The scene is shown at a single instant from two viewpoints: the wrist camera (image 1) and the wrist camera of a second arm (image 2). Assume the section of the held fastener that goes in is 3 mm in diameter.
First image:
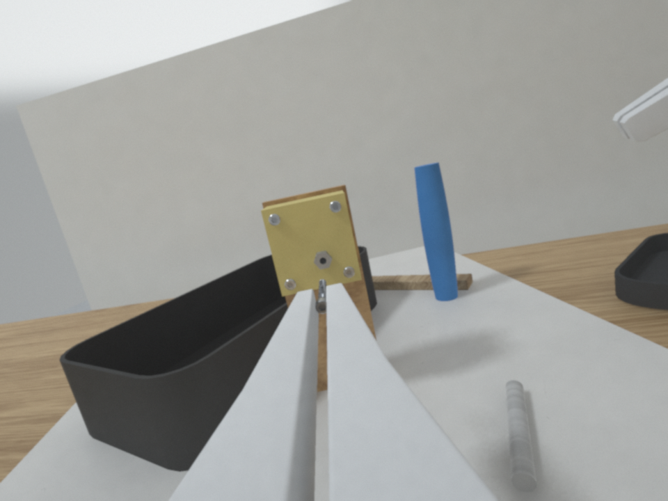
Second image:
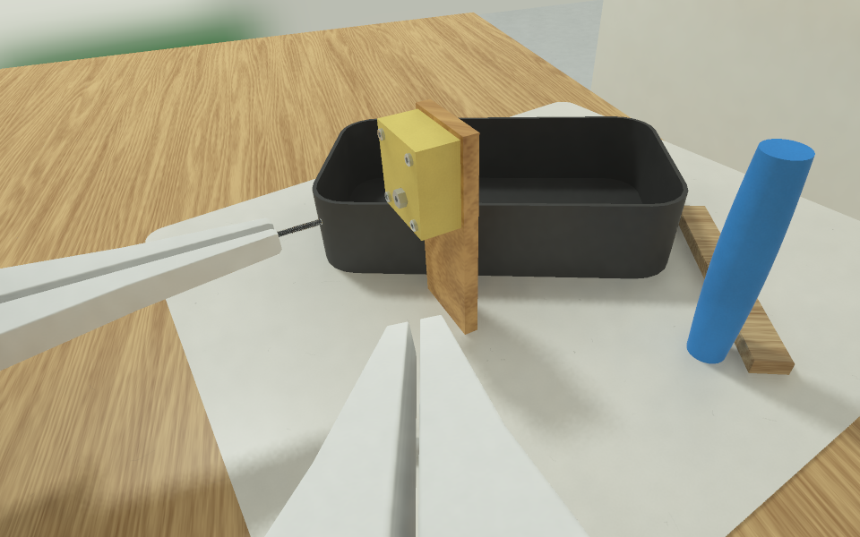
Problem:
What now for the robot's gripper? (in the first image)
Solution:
It's lined up and straight, so push it straight in.
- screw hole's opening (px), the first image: [323, 260]
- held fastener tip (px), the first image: [322, 282]
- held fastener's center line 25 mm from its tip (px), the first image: [322, 305]
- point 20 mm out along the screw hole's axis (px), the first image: [322, 271]
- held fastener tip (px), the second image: [321, 221]
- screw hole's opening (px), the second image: [396, 199]
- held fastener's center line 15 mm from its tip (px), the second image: [288, 231]
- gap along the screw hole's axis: 35.8 mm
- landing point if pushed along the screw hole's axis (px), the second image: [396, 199]
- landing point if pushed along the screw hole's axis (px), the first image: [322, 260]
